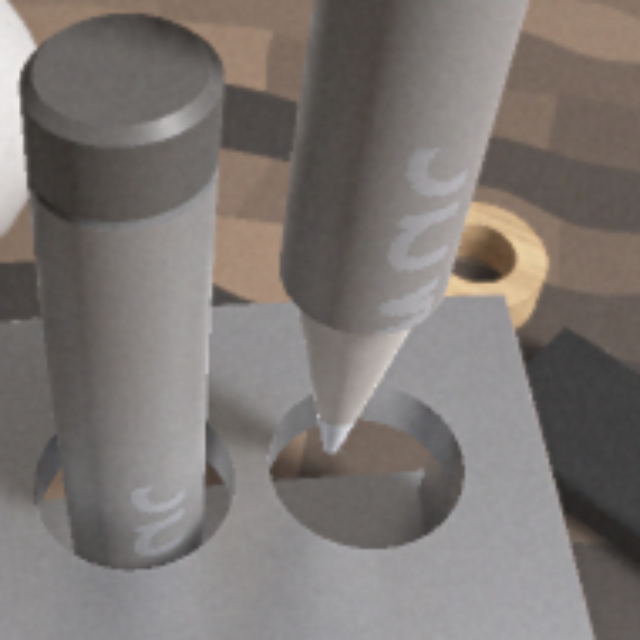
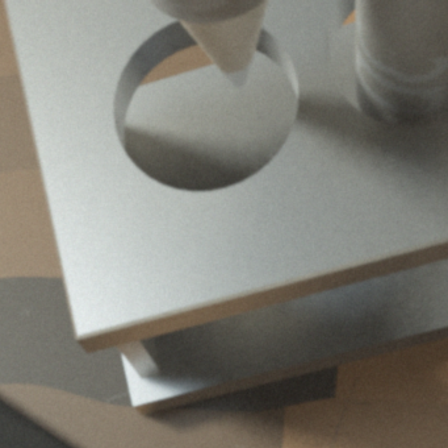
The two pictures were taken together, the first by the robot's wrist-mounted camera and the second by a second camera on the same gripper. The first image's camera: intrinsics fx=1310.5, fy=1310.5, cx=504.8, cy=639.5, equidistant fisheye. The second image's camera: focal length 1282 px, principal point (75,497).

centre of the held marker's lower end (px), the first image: (330,447)
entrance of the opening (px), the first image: (367,463)
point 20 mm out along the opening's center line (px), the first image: (393,347)
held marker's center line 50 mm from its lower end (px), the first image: (402,78)
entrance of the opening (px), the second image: (204,102)
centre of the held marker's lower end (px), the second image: (238,81)
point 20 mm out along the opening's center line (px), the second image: (181,16)
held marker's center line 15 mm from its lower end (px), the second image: (225,15)
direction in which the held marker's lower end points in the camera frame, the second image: [0.21, 0.12, 0.97]
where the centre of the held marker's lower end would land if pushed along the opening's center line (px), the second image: (241,93)
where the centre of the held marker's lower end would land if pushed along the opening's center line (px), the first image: (328,463)
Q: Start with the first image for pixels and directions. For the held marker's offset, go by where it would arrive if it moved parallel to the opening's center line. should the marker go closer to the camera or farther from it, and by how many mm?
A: farther from the camera, 1 mm
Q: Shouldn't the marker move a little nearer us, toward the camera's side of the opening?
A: No
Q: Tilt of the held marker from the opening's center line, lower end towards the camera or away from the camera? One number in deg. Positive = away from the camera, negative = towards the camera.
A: 0
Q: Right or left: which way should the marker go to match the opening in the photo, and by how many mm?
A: Right, 4 mm
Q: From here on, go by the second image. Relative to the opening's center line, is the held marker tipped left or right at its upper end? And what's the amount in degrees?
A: 0 degrees
